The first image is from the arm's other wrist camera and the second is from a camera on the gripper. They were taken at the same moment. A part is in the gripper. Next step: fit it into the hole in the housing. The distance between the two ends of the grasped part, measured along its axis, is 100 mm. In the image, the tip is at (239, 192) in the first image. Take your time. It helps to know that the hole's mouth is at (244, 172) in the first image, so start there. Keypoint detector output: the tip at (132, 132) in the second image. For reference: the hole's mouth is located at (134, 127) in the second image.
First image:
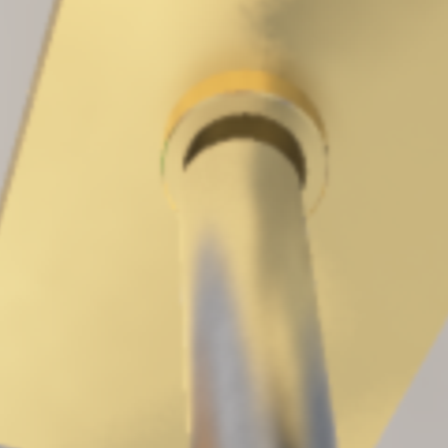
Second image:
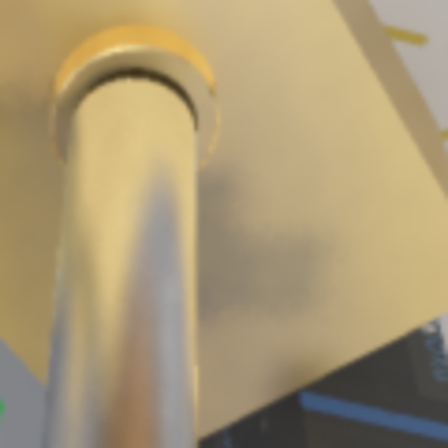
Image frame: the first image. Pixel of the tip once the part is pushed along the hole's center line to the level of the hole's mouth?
(239, 179)
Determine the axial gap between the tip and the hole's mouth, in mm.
3 mm
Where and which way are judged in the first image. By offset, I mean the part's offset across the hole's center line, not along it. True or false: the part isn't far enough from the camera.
False
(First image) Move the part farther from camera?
No
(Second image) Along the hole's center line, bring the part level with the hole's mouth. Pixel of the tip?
(131, 119)
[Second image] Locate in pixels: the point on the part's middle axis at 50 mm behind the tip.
(121, 391)
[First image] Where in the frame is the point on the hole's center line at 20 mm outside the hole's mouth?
(243, 257)
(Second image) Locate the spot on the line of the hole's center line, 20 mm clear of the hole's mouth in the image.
(139, 212)
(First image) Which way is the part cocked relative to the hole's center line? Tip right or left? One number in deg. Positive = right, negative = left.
-3
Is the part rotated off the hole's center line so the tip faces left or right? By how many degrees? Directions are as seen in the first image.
Left, 3°
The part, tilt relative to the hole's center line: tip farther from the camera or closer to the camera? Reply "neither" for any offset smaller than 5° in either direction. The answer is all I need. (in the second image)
neither
